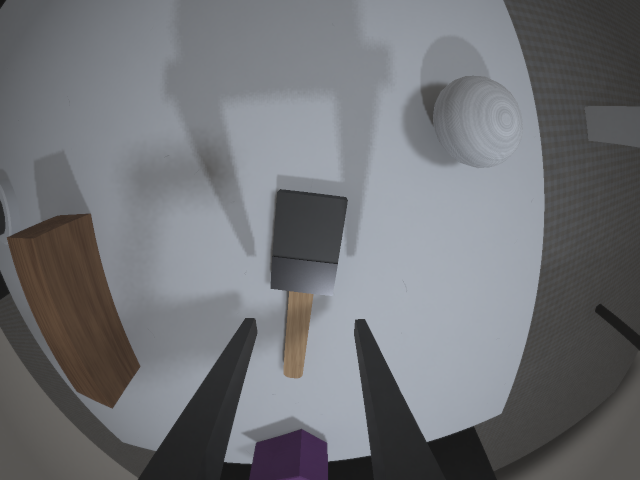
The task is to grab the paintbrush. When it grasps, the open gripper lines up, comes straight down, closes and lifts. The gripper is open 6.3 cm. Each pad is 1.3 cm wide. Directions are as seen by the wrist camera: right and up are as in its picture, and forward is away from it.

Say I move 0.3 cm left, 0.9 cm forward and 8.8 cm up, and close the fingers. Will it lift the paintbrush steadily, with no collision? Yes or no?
No

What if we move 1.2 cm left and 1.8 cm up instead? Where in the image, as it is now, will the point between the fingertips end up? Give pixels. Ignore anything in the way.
(285, 298)
